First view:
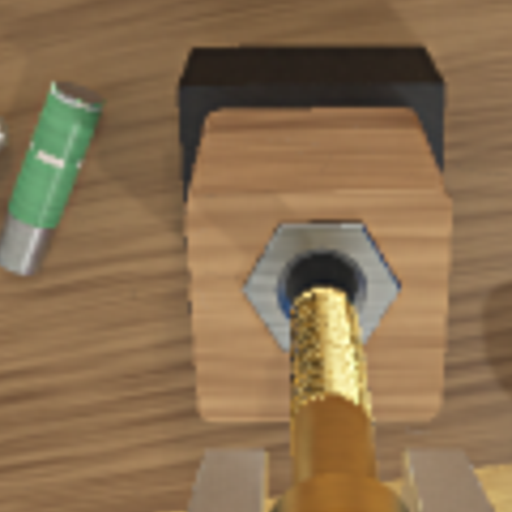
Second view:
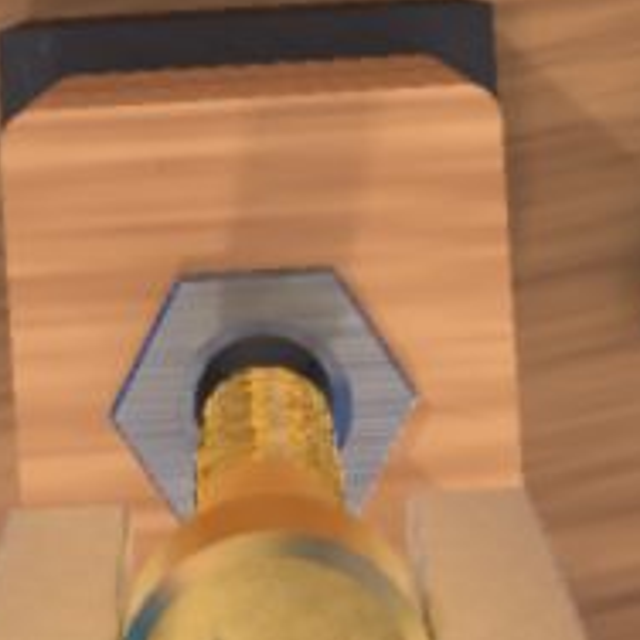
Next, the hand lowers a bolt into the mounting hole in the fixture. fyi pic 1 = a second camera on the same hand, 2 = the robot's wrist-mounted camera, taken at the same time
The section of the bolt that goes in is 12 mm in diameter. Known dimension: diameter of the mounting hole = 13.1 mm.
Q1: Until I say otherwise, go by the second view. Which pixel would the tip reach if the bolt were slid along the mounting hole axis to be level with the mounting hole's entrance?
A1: [264, 406]
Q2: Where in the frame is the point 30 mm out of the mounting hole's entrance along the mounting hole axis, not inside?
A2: [267, 486]
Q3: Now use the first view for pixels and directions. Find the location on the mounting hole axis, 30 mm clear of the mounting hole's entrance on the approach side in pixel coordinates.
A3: [327, 372]
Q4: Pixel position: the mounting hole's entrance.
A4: [321, 290]
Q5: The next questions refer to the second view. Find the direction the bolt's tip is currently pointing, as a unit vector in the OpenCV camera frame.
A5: [-0.04, -0.01, 1.00]
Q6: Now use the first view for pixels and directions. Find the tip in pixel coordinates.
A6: [323, 318]
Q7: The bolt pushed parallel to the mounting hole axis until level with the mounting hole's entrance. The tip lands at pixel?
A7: [321, 291]
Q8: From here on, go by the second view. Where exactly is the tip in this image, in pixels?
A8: [265, 431]
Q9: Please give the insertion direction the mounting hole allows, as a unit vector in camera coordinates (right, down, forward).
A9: [-0.04, -0.01, 1.00]
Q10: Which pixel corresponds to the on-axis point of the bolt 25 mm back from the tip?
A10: [268, 501]
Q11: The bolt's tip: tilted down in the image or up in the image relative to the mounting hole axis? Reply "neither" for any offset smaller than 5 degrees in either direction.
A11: neither
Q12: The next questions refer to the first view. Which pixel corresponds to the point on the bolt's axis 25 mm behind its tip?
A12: [328, 391]
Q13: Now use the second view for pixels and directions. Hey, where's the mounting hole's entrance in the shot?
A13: [263, 408]
